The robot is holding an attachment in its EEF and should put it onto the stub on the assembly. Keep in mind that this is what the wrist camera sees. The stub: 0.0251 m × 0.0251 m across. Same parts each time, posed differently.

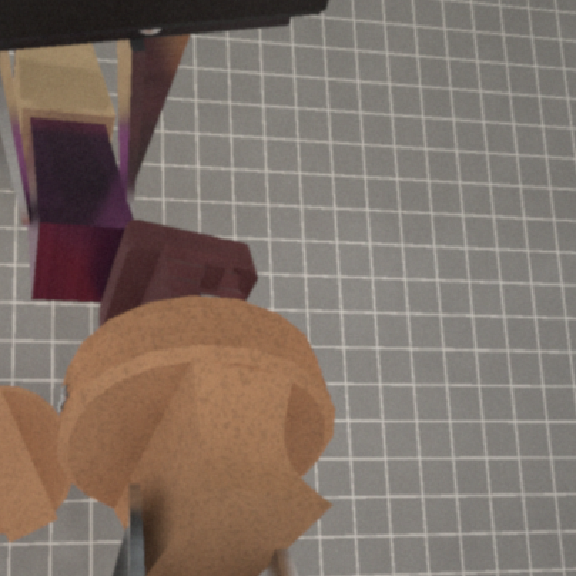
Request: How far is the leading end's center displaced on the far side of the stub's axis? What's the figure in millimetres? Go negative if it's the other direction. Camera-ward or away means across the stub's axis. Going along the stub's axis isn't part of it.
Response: 9

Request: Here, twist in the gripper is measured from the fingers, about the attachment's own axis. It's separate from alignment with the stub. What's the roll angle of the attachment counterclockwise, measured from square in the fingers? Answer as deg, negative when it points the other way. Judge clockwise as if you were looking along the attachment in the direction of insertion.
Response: -15.7

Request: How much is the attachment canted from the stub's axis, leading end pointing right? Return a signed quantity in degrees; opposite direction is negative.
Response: 7.5

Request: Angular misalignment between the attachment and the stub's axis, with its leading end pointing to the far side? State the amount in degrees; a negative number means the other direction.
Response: 2.4

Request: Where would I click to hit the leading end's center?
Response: (170, 280)

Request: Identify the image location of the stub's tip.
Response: (81, 266)

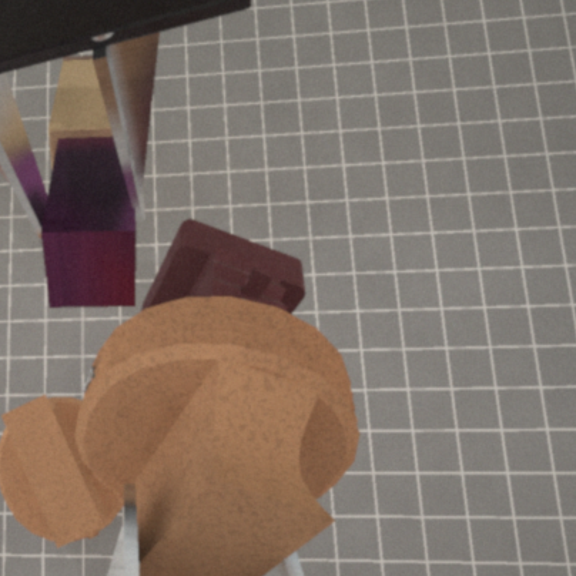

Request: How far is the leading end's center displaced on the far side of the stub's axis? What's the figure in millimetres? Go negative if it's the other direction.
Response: 6

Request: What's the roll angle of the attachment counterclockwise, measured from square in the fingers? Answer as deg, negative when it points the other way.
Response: -18.9

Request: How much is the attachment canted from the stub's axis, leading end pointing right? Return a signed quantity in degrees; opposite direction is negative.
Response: 9.9

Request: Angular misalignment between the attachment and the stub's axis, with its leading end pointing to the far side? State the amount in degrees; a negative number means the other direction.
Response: -0.2

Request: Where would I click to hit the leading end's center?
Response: (217, 286)

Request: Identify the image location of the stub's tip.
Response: (90, 271)

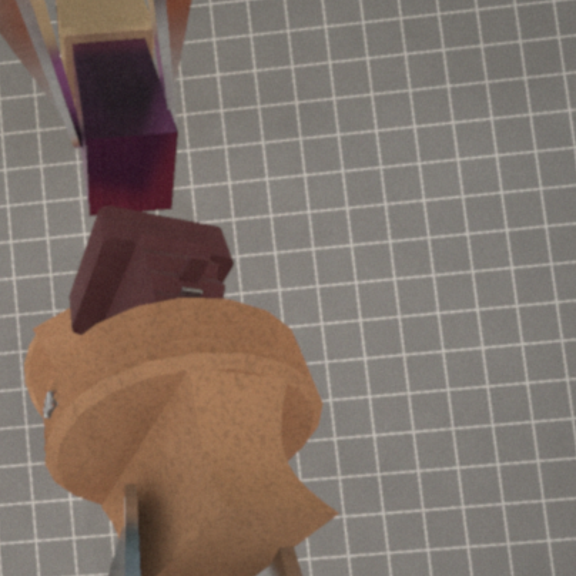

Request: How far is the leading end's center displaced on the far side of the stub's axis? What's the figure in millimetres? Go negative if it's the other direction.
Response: 8

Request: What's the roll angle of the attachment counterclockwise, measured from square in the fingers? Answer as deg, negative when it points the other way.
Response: -18.2

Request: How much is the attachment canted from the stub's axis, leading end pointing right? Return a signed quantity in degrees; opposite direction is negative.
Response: 0.0

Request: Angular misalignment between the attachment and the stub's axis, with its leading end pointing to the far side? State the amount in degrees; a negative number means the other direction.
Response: 0.0

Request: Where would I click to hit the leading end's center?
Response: (142, 265)

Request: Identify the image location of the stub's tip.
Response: (131, 176)
